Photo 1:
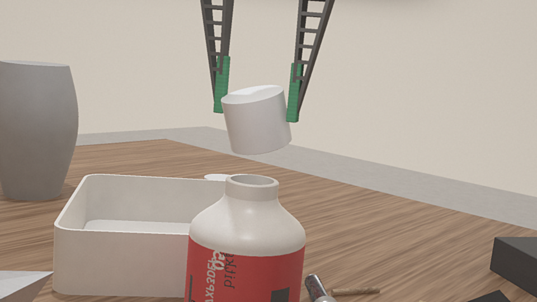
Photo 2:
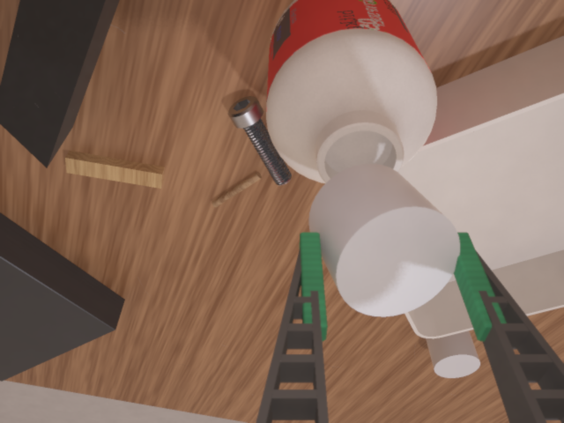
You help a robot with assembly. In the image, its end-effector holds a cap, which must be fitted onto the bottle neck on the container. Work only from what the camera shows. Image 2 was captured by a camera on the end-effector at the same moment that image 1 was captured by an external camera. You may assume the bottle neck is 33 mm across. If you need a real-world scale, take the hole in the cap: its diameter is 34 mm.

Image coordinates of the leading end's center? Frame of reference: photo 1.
(261, 143)
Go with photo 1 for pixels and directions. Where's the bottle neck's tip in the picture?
(252, 179)
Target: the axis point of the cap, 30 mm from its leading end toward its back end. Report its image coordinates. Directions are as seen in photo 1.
(252, 97)
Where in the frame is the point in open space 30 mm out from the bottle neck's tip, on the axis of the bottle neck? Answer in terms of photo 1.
(256, 131)
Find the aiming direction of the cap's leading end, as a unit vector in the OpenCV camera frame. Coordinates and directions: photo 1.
[0.17, 0.93, 0.33]
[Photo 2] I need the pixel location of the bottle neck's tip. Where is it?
(360, 161)
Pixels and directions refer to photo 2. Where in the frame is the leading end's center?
(361, 214)
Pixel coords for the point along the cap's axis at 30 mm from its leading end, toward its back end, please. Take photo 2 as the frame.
(396, 261)
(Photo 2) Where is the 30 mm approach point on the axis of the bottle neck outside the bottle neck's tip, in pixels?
(371, 214)
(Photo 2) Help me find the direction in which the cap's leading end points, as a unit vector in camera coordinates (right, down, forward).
[-0.20, -0.46, 0.86]
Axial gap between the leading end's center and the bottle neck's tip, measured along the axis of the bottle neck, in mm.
21.9 mm
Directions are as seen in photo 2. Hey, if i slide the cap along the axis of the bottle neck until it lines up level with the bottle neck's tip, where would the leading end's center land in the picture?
(354, 176)
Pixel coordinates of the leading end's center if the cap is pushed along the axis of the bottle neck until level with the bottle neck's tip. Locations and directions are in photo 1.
(258, 178)
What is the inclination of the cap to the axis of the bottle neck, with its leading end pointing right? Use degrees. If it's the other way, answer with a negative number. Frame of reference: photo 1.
15
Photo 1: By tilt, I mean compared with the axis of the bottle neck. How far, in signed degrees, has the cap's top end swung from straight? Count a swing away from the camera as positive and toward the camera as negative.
-10°
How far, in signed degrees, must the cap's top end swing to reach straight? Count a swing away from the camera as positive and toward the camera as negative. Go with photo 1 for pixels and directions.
+10°
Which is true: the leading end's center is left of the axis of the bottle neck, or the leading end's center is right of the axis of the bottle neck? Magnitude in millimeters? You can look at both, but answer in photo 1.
right, 3.7 mm
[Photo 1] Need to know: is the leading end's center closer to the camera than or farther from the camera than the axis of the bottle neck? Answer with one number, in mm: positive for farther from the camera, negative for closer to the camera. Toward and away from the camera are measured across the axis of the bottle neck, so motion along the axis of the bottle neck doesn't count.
6.2
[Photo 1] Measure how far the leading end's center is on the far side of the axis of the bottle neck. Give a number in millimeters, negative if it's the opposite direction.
6.2
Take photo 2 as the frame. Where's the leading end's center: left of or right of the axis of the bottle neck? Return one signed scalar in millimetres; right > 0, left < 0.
-3.4
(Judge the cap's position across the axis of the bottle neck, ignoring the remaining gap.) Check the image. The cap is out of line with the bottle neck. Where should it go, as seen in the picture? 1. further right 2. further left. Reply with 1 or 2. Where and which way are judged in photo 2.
1
